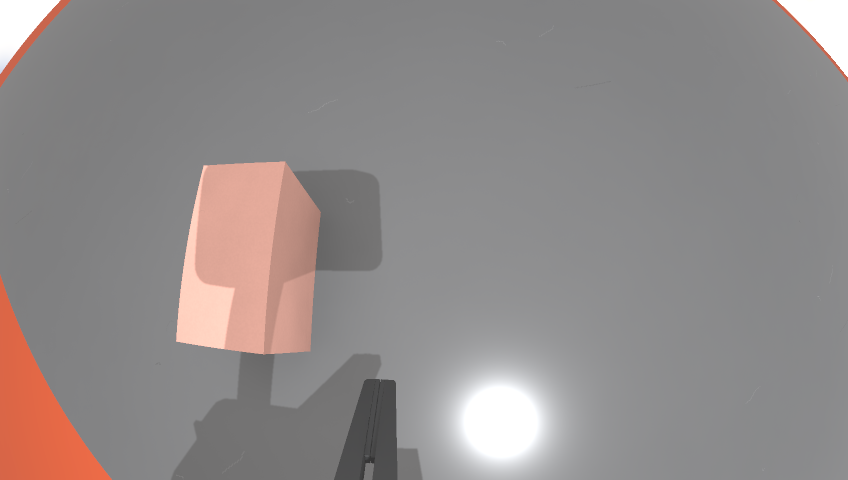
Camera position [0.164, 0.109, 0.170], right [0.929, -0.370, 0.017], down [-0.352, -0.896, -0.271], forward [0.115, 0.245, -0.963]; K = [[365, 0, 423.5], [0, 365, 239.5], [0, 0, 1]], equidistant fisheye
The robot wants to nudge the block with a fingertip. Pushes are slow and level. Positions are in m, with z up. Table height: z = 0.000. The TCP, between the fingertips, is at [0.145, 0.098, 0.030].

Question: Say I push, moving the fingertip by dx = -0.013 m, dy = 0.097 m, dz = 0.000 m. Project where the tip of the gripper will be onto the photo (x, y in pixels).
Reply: [279, 177]

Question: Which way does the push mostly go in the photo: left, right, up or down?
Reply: up

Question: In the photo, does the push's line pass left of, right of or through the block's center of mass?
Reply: Right of it

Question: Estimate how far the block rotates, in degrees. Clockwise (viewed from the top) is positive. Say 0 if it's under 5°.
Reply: -16

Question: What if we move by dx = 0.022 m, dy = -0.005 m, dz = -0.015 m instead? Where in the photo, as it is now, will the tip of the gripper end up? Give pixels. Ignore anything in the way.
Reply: [437, 371]

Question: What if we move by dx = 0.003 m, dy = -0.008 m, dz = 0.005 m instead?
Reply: [394, 401]

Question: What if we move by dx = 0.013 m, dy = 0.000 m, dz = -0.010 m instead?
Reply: [411, 369]
